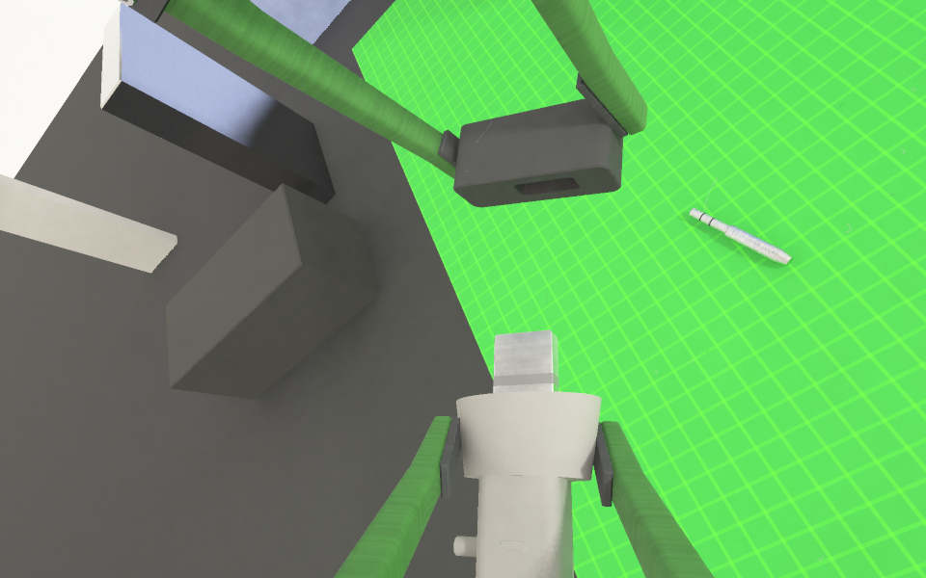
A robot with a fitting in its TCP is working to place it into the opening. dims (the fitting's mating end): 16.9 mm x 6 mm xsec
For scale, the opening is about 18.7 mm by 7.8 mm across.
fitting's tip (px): (525, 335)
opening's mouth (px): (546, 186)
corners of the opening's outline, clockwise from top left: (512, 185), (572, 176), (581, 188), (522, 195)
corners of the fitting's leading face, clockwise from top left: (495, 334), (550, 329), (556, 336), (502, 340)
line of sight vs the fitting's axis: 71.7°
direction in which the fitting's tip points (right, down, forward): [0.05, -0.92, 0.39]
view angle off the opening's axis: 64.9°
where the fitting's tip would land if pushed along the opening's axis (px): (538, 190)
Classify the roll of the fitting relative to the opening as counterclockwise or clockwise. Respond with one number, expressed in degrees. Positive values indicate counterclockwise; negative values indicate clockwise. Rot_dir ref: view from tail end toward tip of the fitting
-5.7
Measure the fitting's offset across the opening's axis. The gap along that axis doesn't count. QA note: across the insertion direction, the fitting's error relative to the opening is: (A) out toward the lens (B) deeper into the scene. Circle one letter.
B
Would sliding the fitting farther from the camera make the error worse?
Yes
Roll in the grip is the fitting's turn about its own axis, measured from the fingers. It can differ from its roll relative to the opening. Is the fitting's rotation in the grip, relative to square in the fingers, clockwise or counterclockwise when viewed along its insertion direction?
Counterclockwise
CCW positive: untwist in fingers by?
-18.1°
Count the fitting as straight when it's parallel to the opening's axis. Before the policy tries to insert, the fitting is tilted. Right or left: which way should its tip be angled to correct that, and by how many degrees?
Right, 4.6 degrees
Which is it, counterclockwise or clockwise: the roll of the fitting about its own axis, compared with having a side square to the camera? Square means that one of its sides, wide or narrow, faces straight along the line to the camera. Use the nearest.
counterclockwise
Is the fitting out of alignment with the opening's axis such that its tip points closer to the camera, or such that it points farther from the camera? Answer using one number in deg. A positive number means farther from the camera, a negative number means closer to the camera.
8.9
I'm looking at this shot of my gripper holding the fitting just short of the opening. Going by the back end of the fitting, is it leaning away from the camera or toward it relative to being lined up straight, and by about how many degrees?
Toward the camera, 8.9°
